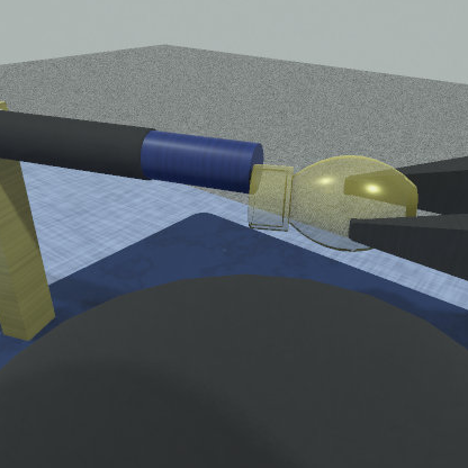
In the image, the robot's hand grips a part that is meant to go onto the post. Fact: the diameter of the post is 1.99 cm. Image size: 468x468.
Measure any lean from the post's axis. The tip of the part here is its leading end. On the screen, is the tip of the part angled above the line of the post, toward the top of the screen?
No

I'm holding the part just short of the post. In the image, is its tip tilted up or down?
Down

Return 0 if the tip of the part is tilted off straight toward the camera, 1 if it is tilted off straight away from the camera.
0

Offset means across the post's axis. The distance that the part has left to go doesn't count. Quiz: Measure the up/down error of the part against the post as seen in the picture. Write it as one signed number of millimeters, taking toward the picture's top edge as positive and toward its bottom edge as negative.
-10.4 mm

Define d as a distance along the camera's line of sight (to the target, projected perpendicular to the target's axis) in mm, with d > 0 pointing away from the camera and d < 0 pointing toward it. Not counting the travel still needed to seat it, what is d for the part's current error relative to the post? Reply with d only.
-8.6

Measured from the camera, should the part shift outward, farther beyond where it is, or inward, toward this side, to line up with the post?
Outward

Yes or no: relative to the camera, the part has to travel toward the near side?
No
